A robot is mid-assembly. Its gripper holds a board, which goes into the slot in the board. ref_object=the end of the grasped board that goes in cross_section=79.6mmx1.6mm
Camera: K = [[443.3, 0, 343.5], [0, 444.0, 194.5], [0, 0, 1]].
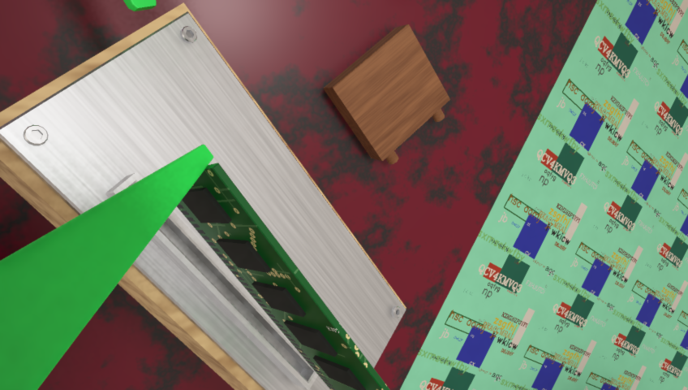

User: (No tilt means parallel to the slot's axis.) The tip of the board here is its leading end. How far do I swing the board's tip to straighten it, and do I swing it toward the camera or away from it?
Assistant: 2°, toward the camera
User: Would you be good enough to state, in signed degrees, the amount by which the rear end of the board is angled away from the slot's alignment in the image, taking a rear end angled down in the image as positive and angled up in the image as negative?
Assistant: +3°
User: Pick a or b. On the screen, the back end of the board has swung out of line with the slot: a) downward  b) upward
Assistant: a
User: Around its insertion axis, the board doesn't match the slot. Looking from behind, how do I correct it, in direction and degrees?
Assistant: Counter-clockwise by 3°
